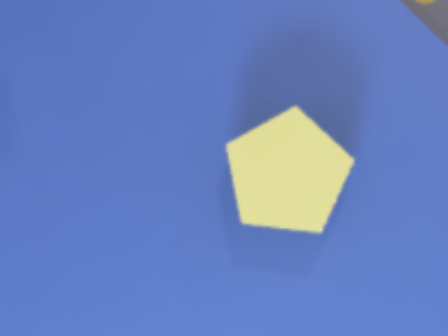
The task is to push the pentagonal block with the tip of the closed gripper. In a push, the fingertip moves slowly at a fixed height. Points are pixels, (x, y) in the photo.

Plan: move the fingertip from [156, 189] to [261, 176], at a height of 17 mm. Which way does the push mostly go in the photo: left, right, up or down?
right

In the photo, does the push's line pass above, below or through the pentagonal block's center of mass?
Through it

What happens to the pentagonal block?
It slides along with almost no turn.
